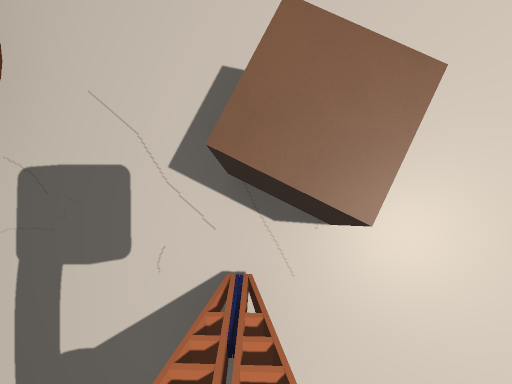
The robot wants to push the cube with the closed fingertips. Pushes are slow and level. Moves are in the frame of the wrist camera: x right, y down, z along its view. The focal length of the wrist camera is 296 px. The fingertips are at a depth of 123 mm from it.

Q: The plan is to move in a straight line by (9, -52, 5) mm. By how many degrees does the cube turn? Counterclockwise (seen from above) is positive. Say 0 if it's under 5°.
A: -19
